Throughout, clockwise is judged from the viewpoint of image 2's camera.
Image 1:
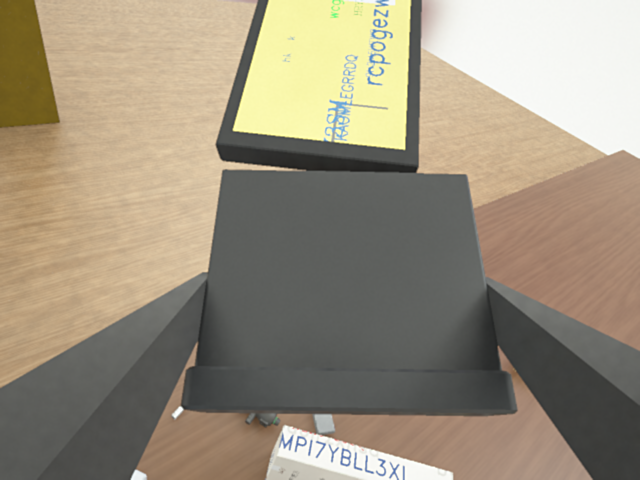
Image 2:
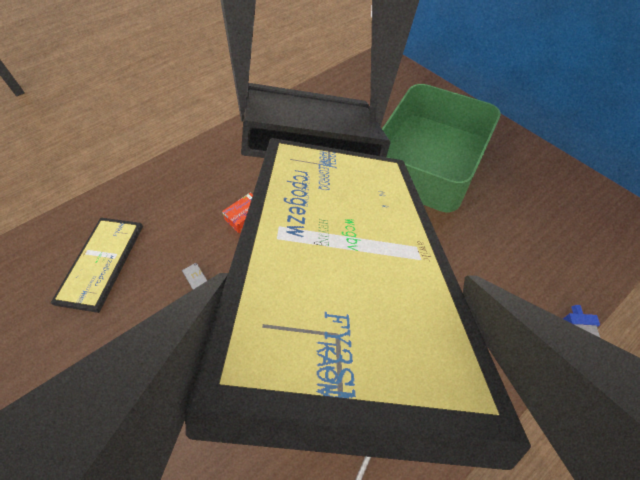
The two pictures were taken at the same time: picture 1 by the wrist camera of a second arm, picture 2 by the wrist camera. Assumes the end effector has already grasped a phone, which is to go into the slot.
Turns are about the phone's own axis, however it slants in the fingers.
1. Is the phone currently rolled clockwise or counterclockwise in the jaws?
Clockwise
